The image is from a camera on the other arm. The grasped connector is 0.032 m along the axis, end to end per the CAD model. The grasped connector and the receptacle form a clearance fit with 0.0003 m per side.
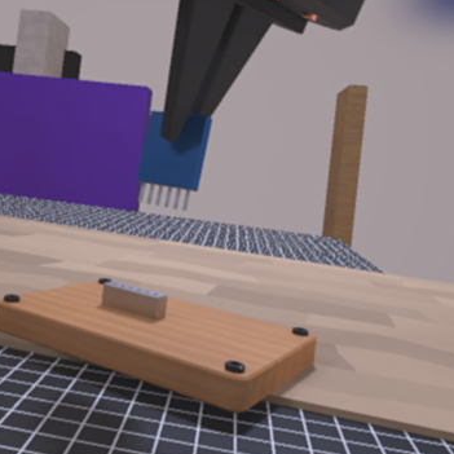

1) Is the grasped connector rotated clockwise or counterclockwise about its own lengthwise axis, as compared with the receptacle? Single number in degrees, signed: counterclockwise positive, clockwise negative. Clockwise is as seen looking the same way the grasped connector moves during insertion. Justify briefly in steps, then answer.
Across its lower end, its midline runs from (138, 202) to (185, 210)
Matched to the receptacle, that would run from (138, 202) to (185, 210)
So it's rolled about 0°
Answer: 0
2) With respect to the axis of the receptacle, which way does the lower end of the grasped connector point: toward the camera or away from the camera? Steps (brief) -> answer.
If it were straight, the grasped connector would be seen about 86° from end-on
It's seen about 93° from end-on
Its upper end leans 93 - 86 = 7° away from the camera, so its lower end points toward the camera
Answer: Toward
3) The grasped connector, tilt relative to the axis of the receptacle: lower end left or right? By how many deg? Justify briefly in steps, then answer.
Lower end at (161, 206)
20 mm back along its center line: (174, 149)
If it were straight, that would be at (168, 147)
The difference has a component of 5.9 px right
At about 2.94 px/mm, that's 5.9 / 2.94 = 2.0 mm
Its upper end leans asin(2.0 / 20) = 6° that way, so its lower end points left
Answer: Left, 6 degrees
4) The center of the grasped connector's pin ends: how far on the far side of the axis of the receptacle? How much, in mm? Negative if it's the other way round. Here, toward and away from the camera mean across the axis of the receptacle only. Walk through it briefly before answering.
Lower end at (161, 206), receptacle at (135, 288)
Gap along the axis ≈ 32.1 mm
Pushed straight in, it lands at (150, 301)
Its miss has a component of 10.4 px toward the camera
Scale that way ≈ 0.63 px/mm
Offset = 10.4 / 0.63 = 16.5 mm
Answer: -16.5
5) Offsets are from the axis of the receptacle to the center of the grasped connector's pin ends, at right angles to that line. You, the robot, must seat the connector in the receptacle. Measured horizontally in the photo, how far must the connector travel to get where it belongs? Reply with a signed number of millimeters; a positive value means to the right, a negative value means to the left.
-5.9 mm
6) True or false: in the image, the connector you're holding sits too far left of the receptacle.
False
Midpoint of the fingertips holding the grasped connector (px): (177, 139)
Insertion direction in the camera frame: [-0.12, 0.99, -0.03]
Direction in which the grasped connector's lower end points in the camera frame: [-0.22, 0.96, -0.16]
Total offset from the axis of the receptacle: 17.4 mm
